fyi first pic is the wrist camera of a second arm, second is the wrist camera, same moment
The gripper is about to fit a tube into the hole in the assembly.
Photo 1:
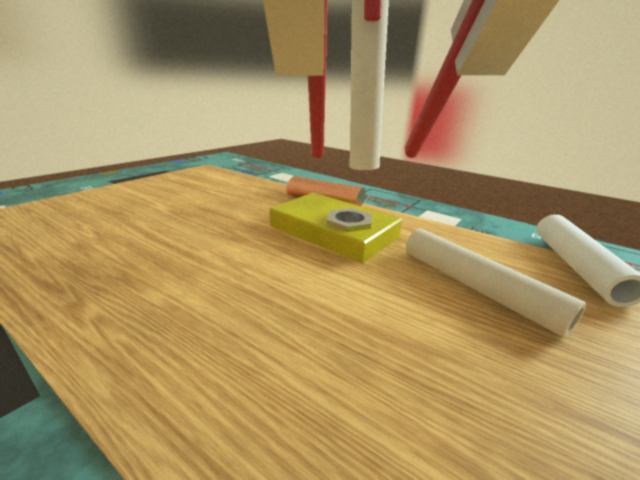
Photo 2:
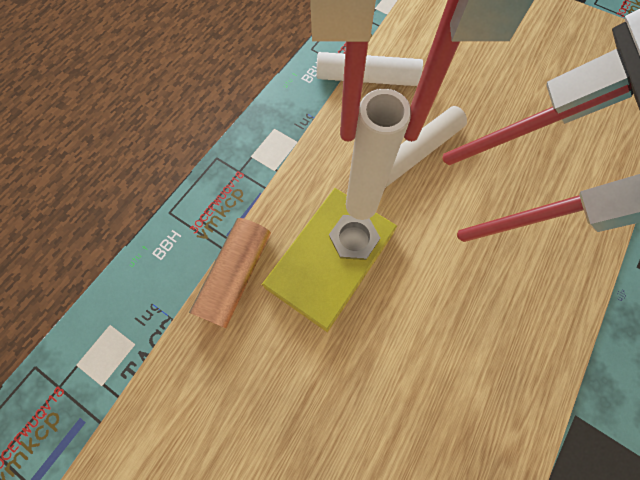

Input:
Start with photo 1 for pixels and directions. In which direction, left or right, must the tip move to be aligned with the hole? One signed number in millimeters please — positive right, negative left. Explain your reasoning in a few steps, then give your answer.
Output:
Tip at (364, 166), hole at (349, 216)
Gap along the axis ≈ 43.6 mm
Pushed straight in, it lands at (359, 218)
Its miss has a component of 9.6 px right
Scale that way ≈ 1.2 px/mm
Offset = 9.6 / 1.2 = 8.0 mm
Answer: -8.0
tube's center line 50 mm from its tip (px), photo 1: (366, 95)
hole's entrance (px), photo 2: (354, 236)
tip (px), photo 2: (361, 204)
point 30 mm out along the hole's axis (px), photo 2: (357, 222)
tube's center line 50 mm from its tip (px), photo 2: (369, 173)
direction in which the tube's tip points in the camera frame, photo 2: [0.00, 0.27, 0.96]
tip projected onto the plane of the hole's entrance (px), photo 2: (357, 227)
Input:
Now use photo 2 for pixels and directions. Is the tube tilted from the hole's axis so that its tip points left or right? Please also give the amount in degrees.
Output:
left, 1 deg
